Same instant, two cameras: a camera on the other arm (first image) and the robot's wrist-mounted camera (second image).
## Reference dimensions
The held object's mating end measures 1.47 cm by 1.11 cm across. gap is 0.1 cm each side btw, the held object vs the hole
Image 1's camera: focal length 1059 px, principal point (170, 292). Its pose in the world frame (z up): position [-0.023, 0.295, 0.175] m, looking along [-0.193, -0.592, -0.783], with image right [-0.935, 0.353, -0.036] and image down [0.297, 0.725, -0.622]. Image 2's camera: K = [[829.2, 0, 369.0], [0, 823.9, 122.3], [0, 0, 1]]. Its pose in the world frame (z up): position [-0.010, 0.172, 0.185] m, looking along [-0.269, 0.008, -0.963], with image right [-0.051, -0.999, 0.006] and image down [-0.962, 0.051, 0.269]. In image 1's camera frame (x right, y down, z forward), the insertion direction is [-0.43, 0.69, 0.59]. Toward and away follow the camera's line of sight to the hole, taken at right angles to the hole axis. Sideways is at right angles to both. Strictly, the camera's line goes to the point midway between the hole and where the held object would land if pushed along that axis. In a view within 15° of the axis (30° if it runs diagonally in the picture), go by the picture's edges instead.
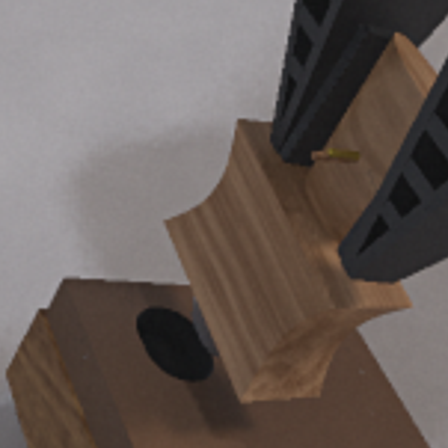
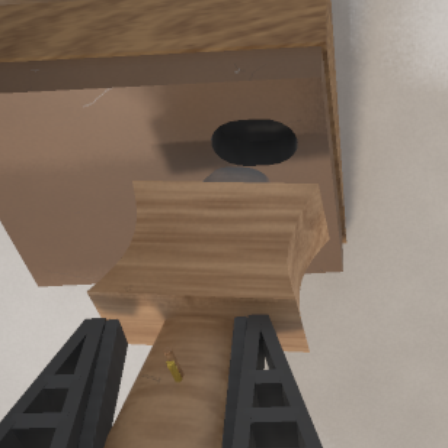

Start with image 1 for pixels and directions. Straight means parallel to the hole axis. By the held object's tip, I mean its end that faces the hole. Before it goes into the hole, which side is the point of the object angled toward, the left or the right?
It's angled toward the left.

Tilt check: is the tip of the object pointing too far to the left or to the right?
left

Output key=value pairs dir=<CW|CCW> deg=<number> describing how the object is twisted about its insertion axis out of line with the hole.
dir=CCW deg=3

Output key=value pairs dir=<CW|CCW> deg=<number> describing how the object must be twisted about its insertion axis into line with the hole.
dir=CW deg=3

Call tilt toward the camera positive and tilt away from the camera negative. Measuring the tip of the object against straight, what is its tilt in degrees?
-6°

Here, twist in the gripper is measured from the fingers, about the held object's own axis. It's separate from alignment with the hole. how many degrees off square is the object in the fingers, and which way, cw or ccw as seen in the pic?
6° ccw

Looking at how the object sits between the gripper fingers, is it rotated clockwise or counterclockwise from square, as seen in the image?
Counterclockwise
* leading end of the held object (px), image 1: (218, 330)
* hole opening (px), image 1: (175, 343)
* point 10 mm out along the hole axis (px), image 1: (201, 302)
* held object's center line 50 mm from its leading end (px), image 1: (401, 120)
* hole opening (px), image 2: (254, 143)
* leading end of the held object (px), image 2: (240, 182)
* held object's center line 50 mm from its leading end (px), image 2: (169, 431)
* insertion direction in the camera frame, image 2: [-0.03, -0.71, 0.71]
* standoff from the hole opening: 6.5 mm
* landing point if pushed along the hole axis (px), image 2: (243, 157)
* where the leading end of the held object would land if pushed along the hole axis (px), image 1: (200, 356)
